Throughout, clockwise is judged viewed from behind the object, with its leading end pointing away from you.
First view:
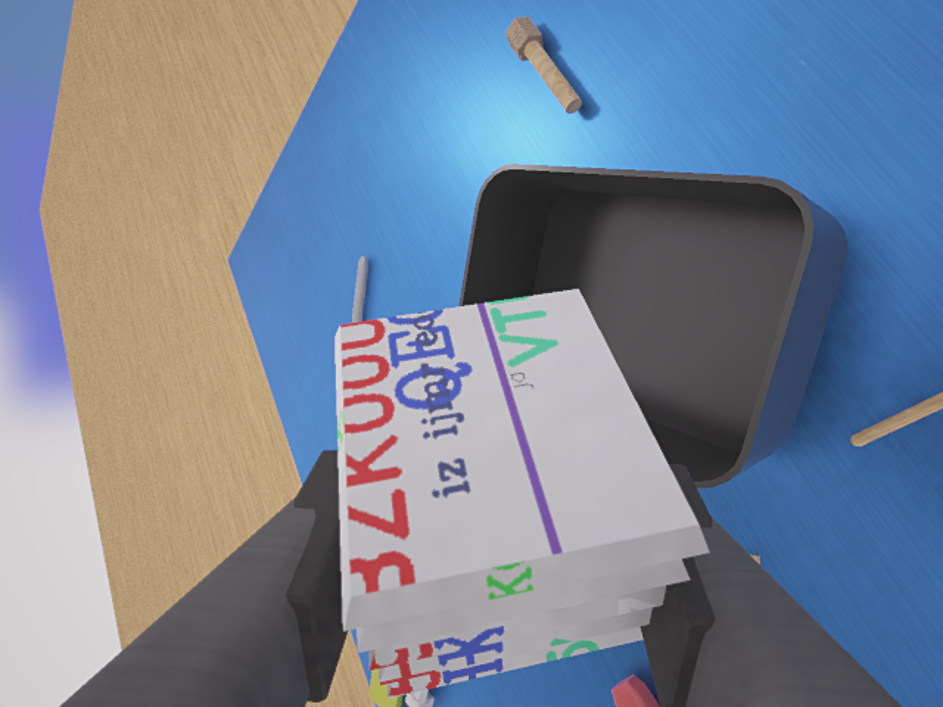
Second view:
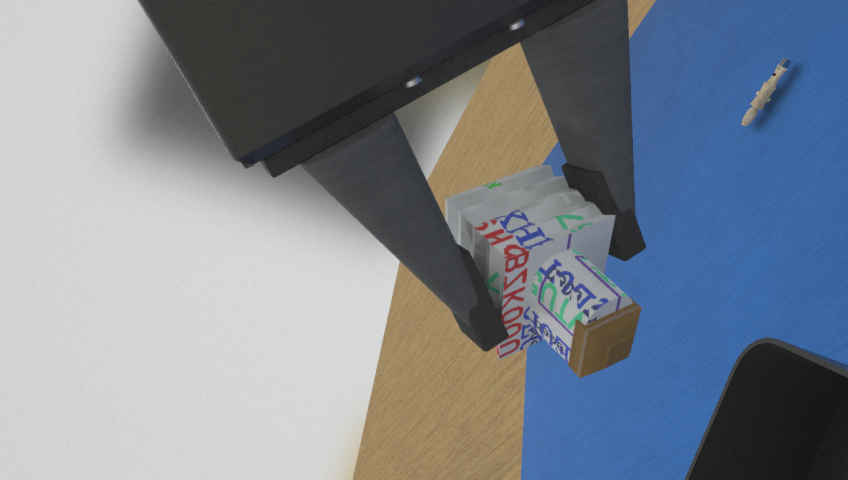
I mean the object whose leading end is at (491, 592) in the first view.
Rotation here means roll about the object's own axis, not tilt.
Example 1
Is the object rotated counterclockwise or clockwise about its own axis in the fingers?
counterclockwise
